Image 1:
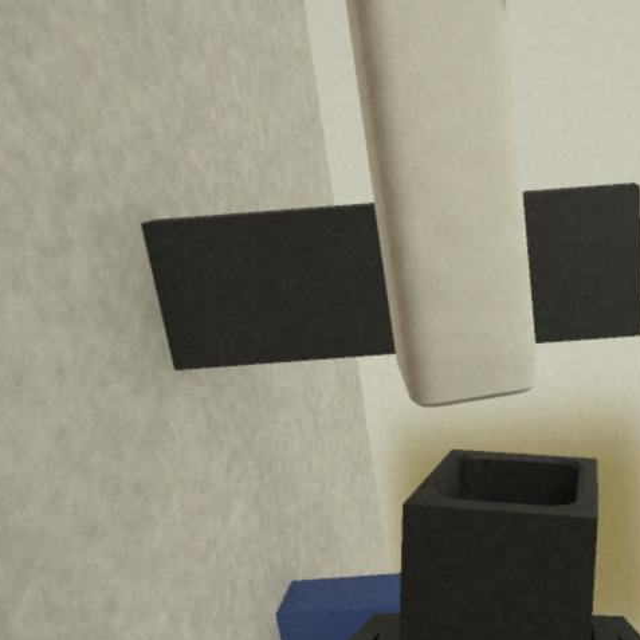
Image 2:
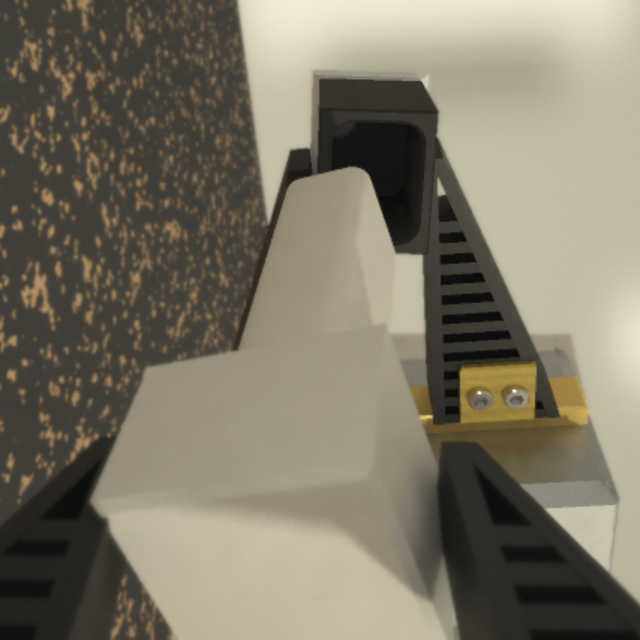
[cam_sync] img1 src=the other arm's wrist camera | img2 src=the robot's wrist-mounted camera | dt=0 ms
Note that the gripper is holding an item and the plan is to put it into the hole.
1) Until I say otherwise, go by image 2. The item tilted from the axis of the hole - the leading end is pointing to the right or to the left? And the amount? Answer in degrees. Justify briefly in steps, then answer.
Leading end at (342, 223)
50 mm back along its center line: (302, 444)
If it were straight, that would be at (353, 378)
The difference has a component of 62.0 px to the left
At about 8.63 px/mm, that's 62.0 / 8.63 = 7.2 mm
Its tail end leans asin(7.2 / 50) = 8° that way, so its leading end points to the right
Answer: 8 deg right
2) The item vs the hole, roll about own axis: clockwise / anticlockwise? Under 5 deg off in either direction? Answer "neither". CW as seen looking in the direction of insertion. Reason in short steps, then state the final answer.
Across its leading end, its midline runs from (306, 231) to (379, 215)
Matched to the hole, that would run from (304, 220) to (381, 226)
So it's rolled about 19° anticlockwise
Answer: Anticlockwise
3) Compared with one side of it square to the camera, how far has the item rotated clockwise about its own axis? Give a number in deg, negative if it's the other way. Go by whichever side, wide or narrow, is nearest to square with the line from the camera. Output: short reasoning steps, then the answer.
Across its leading end, its midline runs from (306, 231) to (379, 215)
Square to the camera, that would run from (305, 216) to (380, 230)
So it's rolled about 26° anticlockwise
Answer: -26
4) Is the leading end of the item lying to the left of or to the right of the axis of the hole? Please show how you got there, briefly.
Leading end at (342, 223), hole at (375, 184)
Gap along the axis ≈ 12.5 mm
Pushed straight in, it lands at (341, 199)
Its miss has a component of 36.2 px to the left
Scale that way ≈ 5.54 px/mm
Offset = 36.2 / 5.54 = 6.5 mm
Answer: Left
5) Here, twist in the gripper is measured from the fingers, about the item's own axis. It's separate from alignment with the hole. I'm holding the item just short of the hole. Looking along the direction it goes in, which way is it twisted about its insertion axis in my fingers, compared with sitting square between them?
Counterclockwise
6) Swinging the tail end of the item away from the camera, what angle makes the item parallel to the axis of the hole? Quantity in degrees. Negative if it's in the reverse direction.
-10
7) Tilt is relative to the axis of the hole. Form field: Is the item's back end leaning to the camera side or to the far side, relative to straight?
The back end leans 10° to the far side.
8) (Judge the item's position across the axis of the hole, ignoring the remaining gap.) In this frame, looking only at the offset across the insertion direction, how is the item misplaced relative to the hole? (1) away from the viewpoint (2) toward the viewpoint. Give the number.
1
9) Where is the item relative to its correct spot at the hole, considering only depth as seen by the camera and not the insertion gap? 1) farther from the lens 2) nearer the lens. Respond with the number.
1
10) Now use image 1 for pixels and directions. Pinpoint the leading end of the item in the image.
(463, 375)
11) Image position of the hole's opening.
(513, 476)
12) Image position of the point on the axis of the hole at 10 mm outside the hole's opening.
(516, 396)
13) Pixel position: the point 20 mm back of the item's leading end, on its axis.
(443, 203)
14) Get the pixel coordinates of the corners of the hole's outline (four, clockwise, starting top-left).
(464, 453), (580, 460), (575, 506), (429, 495)
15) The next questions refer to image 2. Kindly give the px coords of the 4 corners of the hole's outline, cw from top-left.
(333, 122), (424, 124), (415, 243), (328, 240)
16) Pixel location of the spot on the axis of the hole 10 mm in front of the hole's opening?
(379, 202)
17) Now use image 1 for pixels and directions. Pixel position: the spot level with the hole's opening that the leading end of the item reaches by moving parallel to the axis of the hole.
(460, 479)
